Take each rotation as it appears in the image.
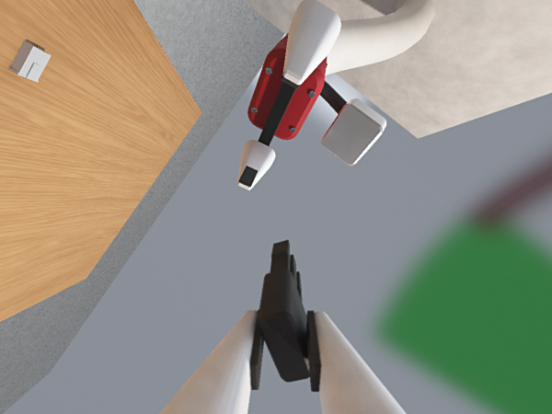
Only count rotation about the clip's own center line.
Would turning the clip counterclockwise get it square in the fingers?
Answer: No
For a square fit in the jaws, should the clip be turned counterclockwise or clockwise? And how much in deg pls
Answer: Clockwise, 18°
